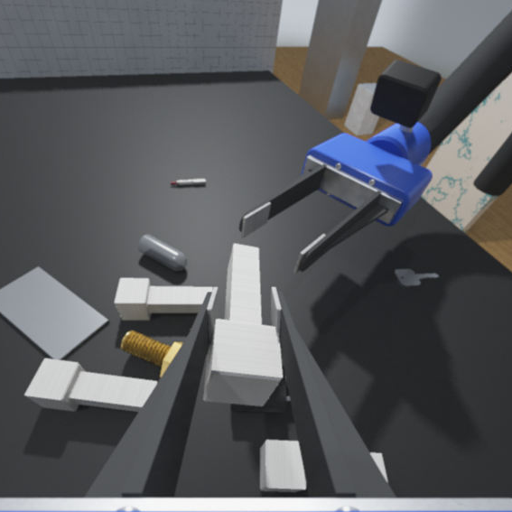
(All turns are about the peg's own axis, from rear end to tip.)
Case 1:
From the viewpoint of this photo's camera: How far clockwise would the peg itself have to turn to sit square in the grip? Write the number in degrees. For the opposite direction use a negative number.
-13

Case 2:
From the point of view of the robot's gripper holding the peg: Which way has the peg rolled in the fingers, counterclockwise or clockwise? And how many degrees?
Clockwise, 13°

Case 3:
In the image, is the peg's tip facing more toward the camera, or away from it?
Away
